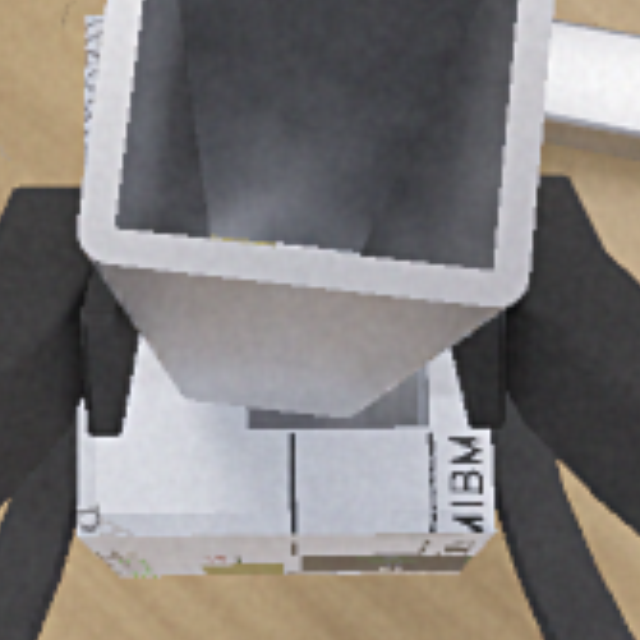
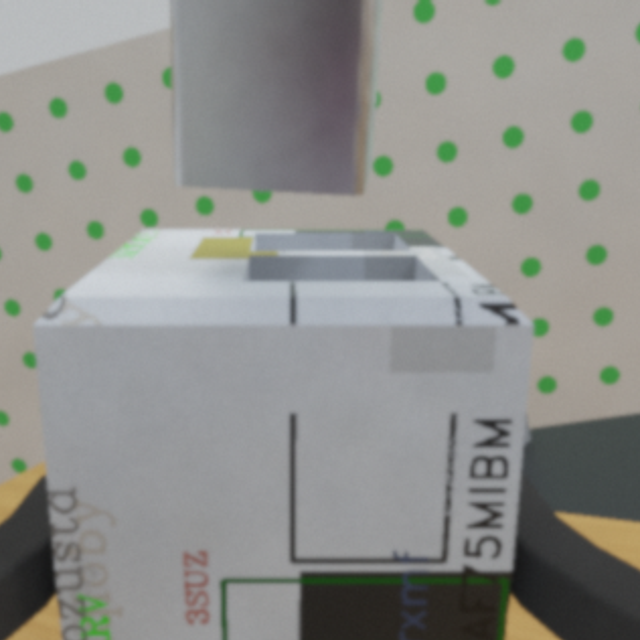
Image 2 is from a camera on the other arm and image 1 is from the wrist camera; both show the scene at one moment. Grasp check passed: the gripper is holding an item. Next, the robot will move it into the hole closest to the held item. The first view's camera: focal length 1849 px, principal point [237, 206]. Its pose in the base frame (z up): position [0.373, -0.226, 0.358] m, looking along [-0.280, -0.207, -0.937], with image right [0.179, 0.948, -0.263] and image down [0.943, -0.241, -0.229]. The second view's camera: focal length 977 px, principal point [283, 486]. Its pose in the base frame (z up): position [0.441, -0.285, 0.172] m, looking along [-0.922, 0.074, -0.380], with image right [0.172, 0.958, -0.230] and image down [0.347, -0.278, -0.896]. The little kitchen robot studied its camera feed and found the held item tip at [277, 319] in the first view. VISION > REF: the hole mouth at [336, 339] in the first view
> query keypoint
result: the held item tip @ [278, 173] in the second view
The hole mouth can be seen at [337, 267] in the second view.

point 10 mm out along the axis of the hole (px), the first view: [337, 319]
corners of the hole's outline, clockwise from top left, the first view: [244, 252], [423, 250], [430, 427], [246, 430]
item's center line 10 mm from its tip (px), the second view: [281, 76]
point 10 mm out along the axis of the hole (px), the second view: [338, 176]
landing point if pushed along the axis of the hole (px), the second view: [279, 267]
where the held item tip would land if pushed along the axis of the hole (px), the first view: [278, 338]
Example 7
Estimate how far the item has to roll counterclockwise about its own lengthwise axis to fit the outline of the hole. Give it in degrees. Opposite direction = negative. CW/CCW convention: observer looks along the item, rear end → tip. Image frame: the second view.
7
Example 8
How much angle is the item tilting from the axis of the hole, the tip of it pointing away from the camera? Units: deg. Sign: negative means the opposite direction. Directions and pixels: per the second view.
7
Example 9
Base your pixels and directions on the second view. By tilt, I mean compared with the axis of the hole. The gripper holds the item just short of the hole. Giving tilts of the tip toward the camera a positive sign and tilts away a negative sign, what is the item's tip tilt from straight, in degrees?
-7°
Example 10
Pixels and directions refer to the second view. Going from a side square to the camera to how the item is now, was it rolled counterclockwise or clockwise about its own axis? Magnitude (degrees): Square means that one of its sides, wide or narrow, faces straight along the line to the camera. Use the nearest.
7 degrees clockwise
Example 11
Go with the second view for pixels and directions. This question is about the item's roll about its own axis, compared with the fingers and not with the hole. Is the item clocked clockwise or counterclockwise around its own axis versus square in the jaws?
clockwise
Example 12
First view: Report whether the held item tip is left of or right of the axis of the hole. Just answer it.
left
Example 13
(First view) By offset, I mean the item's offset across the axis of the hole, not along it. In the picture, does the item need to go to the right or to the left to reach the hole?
It needs to go to the right.
